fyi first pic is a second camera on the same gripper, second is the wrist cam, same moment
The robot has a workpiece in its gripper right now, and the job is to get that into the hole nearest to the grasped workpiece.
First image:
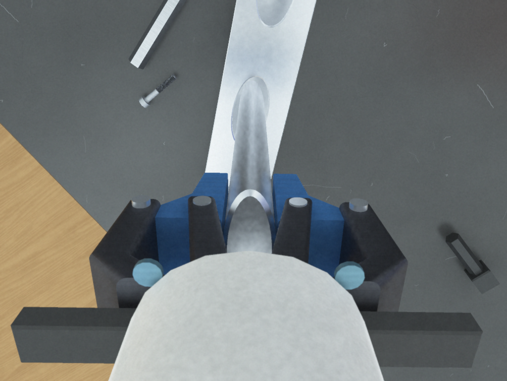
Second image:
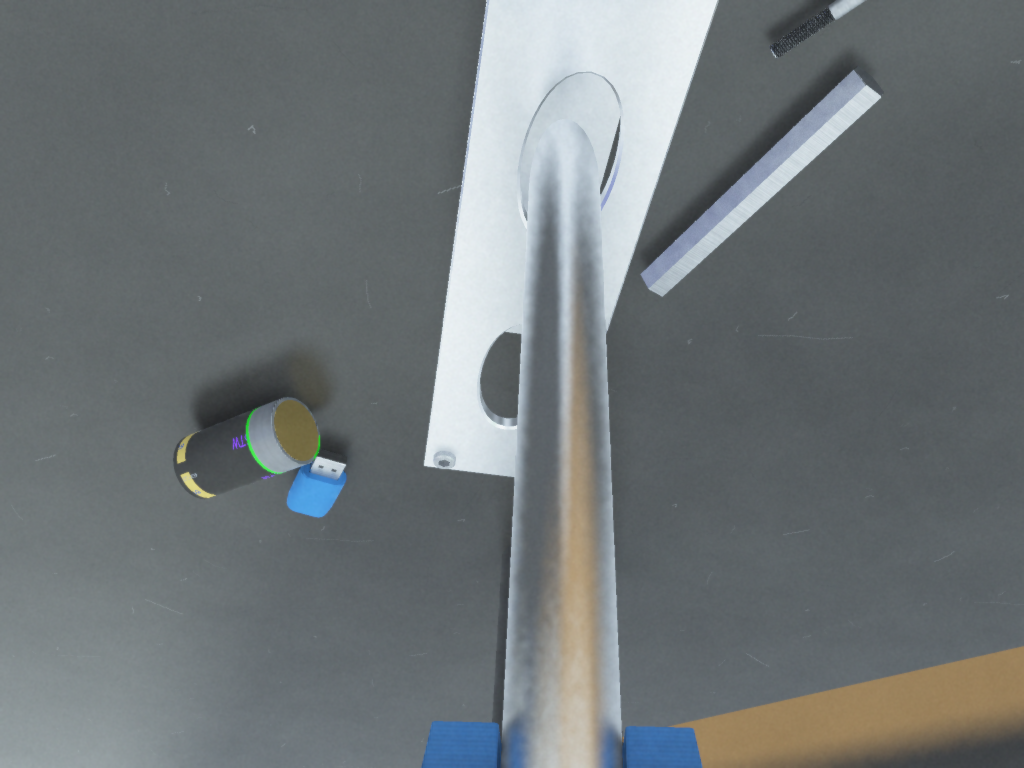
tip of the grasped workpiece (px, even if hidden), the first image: (251, 112)
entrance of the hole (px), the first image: (250, 112)
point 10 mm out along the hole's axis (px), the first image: (249, 117)
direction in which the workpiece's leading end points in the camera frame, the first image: [0.00, -0.43, 0.90]
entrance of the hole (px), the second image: (568, 165)
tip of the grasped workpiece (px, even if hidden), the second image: (564, 194)
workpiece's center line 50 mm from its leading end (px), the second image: (563, 387)
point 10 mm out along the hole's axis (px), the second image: (568, 196)
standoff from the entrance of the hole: 7 mm
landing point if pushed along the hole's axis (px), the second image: (564, 173)
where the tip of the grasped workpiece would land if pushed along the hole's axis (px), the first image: (251, 109)
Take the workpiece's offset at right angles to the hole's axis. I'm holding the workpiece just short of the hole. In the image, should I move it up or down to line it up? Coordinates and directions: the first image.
down
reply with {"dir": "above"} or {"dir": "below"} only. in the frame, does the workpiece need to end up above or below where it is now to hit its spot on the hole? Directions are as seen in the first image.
{"dir": "below"}
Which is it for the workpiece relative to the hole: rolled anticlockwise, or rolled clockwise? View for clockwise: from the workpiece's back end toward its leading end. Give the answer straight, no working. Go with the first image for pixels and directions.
anticlockwise
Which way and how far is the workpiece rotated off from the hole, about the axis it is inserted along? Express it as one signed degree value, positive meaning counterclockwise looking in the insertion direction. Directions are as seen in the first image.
+11.2°
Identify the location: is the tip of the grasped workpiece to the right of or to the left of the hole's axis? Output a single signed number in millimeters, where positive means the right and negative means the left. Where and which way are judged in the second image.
-1
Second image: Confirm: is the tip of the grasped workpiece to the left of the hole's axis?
yes
